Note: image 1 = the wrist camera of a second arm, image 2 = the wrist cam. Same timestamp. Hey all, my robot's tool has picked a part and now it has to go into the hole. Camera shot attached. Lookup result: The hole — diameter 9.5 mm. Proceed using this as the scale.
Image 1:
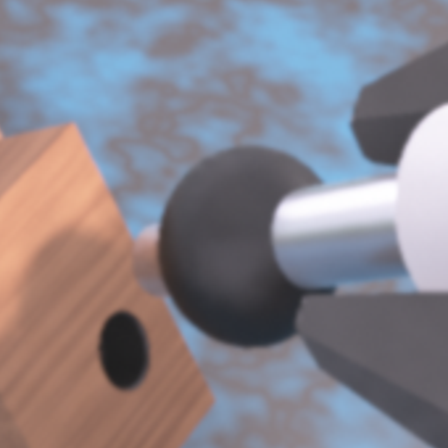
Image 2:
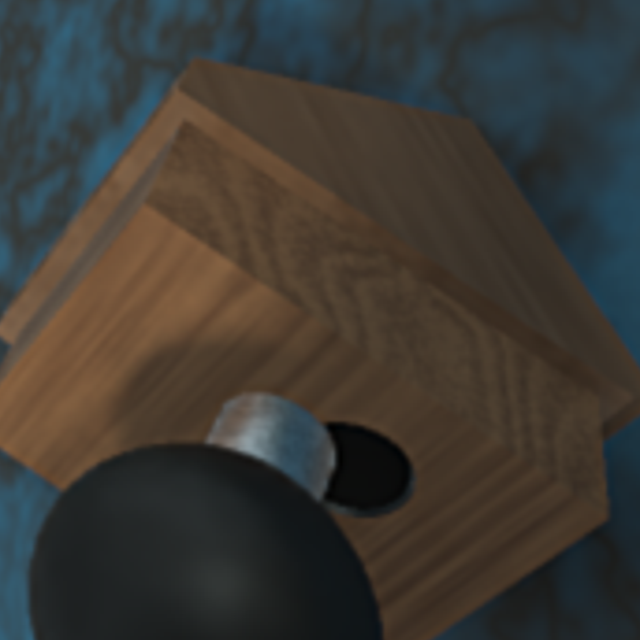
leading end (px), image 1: (157, 261)
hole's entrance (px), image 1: (124, 351)
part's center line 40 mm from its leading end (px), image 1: (410, 223)
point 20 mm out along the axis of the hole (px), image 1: (255, 336)
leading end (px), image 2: (277, 436)
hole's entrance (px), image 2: (350, 470)
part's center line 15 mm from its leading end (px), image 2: (206, 599)
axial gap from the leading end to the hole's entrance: 7 mm
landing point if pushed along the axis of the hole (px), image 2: (291, 373)
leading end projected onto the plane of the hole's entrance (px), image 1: (112, 268)
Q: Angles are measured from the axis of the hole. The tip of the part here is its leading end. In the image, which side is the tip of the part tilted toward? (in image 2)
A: Right
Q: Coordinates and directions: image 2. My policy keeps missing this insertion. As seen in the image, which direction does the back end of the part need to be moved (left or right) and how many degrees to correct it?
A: Right, 8.1 degrees
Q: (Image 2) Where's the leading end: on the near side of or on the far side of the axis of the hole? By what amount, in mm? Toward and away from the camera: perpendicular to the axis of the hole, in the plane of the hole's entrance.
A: near side, 9 mm
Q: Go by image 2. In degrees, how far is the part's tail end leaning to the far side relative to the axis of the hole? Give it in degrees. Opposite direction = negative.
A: 5.6
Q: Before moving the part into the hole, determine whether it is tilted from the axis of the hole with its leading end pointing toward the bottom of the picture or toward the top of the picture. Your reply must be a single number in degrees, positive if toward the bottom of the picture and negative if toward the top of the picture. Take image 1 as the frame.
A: -0.4
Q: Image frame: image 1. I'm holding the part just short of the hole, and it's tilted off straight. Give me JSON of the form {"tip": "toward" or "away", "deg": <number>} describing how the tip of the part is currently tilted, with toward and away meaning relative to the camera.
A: {"tip": "away", "deg": 9.8}
